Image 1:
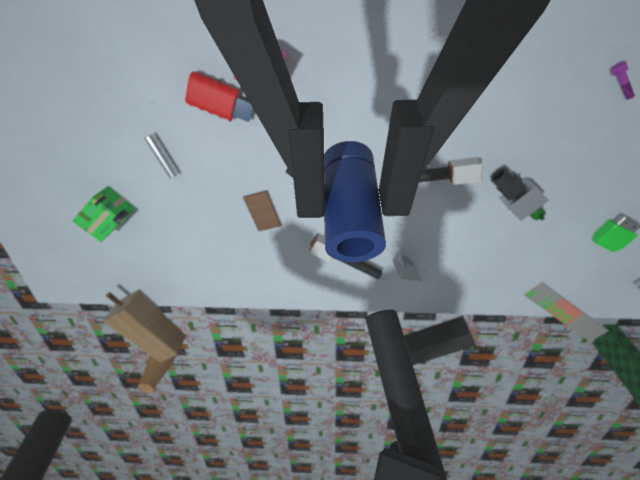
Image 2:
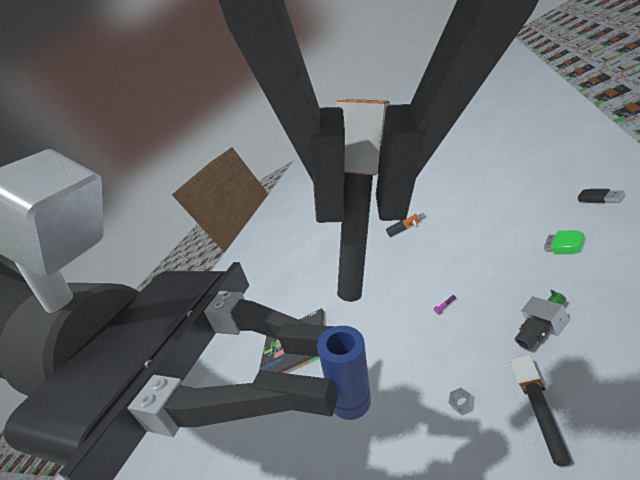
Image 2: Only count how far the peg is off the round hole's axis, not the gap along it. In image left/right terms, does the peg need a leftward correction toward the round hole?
Yes

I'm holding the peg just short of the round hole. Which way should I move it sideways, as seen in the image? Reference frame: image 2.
Left.

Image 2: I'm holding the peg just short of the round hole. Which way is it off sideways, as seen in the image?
Right.

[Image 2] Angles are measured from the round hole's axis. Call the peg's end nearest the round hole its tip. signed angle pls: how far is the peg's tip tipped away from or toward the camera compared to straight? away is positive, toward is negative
-7°

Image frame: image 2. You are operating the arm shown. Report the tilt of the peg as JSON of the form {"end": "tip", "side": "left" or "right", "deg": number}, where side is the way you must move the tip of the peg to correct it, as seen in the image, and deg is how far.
{"end": "tip", "side": "right", "deg": 10}

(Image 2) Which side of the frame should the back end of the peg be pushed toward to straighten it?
Left

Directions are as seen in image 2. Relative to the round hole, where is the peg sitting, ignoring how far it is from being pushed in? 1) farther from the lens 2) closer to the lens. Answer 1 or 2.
1
